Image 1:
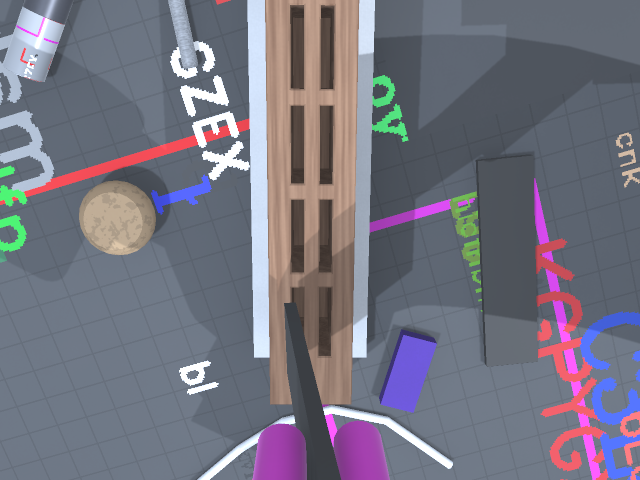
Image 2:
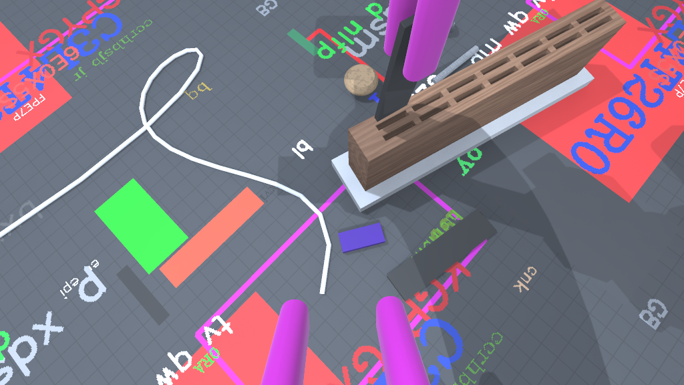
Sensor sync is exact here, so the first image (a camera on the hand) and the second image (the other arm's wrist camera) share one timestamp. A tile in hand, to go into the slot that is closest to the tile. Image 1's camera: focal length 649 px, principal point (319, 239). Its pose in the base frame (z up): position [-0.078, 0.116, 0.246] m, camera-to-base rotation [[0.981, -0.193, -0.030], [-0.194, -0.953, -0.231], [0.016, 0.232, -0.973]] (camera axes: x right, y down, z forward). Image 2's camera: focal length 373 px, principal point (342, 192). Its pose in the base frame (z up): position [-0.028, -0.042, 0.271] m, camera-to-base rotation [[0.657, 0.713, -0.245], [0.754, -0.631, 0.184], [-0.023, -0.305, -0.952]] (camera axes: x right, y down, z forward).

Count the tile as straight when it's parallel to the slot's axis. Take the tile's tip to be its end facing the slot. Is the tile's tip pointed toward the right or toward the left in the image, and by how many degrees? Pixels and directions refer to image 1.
Toward the left, 6°

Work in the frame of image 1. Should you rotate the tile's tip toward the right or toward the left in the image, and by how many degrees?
Toward the right, 6°

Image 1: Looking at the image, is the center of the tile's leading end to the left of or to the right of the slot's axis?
left

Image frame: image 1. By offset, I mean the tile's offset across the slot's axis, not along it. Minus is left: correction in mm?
2 mm

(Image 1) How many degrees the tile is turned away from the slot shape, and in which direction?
2° counterclockwise

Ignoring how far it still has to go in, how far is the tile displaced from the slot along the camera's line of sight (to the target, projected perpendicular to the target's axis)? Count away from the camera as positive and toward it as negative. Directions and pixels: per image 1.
+1 mm

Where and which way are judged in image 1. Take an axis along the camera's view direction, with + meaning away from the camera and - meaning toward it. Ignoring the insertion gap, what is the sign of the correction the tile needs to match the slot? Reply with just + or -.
-
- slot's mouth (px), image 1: (297, 322)
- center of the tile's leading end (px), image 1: (291, 338)
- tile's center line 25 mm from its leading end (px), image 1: (299, 377)
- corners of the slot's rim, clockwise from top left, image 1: (291, 287), (303, 287), (303, 356), (291, 356)
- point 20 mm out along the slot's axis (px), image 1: (296, 349)
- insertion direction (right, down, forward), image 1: [-0.02, -0.23, 0.97]
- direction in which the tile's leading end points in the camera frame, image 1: [-0.12, -0.23, 0.97]
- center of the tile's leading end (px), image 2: (390, 111)
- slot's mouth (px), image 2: (392, 119)
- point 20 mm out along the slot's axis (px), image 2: (396, 102)
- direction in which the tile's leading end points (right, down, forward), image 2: [-0.03, 0.22, 0.98]
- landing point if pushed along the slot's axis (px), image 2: (389, 118)
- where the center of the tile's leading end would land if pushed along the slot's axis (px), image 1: (292, 326)
